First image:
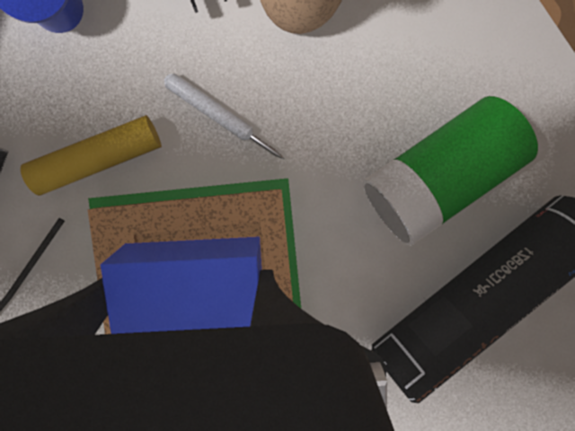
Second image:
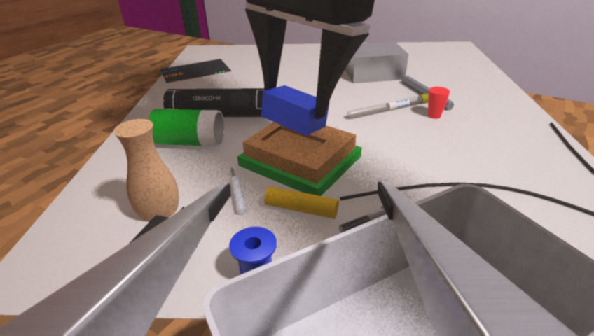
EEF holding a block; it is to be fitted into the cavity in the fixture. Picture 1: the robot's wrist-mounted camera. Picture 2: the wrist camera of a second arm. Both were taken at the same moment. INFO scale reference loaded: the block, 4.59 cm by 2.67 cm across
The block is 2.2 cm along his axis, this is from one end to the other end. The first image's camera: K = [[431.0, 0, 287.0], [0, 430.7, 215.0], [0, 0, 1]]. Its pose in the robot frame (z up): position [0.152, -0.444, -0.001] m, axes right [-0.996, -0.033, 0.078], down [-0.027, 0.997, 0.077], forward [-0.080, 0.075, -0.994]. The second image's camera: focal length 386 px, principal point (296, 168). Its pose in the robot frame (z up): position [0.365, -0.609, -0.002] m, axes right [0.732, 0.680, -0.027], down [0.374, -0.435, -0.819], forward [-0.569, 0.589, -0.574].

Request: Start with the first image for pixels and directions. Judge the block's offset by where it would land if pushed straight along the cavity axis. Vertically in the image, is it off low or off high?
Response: Low
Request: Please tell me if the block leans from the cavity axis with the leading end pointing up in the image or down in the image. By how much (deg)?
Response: Up, 9°
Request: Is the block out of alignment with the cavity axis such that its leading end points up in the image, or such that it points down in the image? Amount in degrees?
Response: Up, 9°
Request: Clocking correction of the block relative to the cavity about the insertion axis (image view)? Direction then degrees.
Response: CCW 3 deg
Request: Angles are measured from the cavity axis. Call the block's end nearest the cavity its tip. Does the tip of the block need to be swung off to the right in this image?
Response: No.
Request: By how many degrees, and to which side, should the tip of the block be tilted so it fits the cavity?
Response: 3° to the left
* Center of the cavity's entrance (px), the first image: (201, 265)
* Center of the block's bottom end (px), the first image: (196, 276)
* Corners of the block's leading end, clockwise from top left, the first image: (125, 243), (259, 236), (264, 308), (135, 315)
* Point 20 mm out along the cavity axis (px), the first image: (194, 276)
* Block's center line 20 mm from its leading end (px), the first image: (184, 300)
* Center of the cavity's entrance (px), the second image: (293, 139)
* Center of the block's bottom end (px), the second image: (293, 121)
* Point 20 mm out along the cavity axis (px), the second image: (292, 118)
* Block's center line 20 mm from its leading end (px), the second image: (296, 98)
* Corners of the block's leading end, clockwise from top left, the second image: (261, 116), (282, 109), (325, 126), (306, 136)
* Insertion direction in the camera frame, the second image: [0.03, 0.82, 0.57]
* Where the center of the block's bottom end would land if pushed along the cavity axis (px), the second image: (293, 139)
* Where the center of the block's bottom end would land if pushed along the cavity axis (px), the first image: (202, 267)
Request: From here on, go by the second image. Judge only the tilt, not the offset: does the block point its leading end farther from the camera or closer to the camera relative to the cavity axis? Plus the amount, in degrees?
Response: Closer, 4°
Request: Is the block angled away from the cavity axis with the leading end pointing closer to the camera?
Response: Yes
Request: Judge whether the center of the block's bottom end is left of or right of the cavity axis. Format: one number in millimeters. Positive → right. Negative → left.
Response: 0
